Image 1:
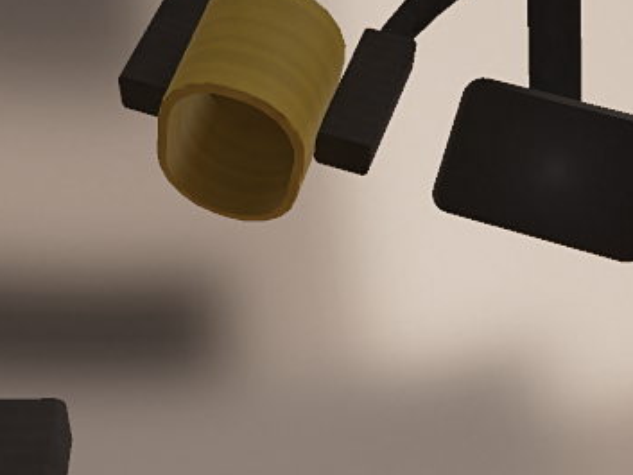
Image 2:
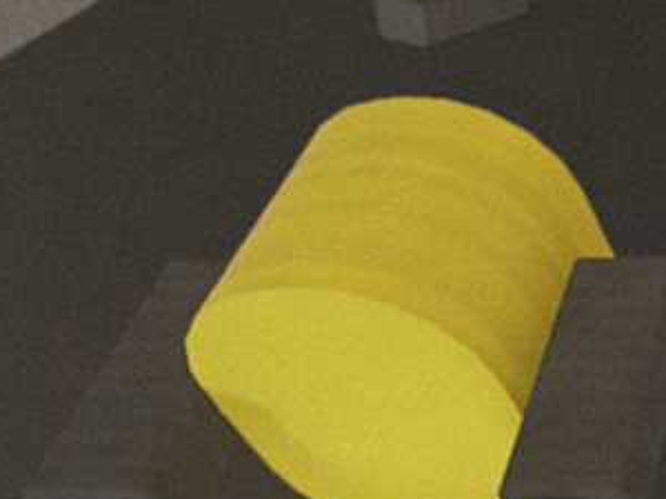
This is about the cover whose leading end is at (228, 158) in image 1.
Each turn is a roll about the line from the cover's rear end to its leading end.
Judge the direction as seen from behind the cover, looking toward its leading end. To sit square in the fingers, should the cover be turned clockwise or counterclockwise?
clockwise

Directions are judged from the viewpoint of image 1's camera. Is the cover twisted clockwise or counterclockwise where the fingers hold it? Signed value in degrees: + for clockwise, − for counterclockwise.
7.1

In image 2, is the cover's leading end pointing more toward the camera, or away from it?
away
